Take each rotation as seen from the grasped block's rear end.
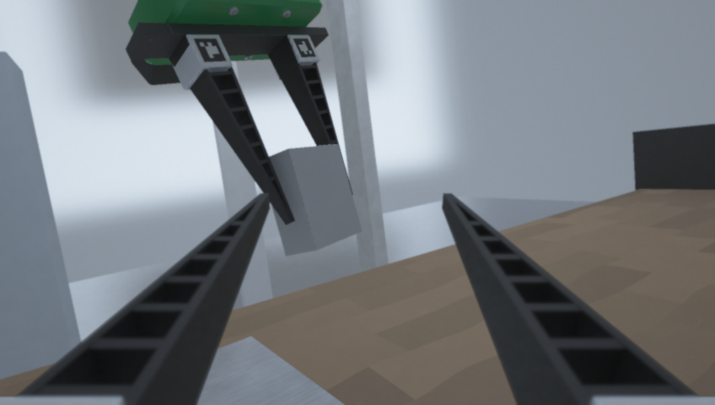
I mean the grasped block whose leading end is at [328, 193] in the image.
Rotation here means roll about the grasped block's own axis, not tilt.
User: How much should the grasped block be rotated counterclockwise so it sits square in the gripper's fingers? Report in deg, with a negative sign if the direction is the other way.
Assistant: -6

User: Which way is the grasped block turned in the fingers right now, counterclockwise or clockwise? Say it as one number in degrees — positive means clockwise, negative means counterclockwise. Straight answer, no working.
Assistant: -6
